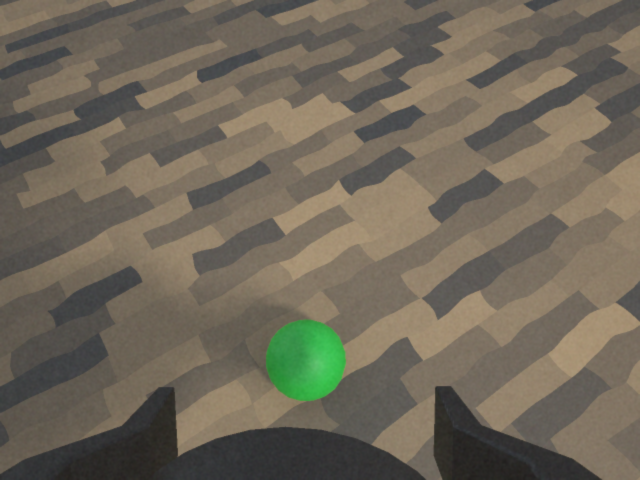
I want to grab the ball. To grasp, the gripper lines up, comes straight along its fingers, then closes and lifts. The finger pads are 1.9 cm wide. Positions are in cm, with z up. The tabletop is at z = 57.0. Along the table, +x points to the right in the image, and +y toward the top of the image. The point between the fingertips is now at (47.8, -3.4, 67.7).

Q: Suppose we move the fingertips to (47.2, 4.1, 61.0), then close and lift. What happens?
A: The fingers miss it, and close on air.
